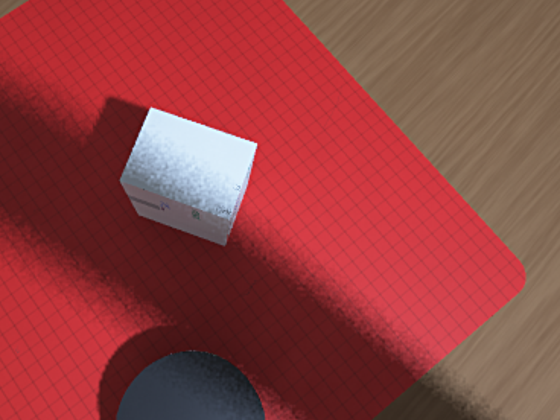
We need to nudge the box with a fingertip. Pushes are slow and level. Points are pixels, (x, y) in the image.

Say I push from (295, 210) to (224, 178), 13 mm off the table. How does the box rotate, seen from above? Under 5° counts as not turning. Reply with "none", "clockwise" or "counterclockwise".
counterclockwise
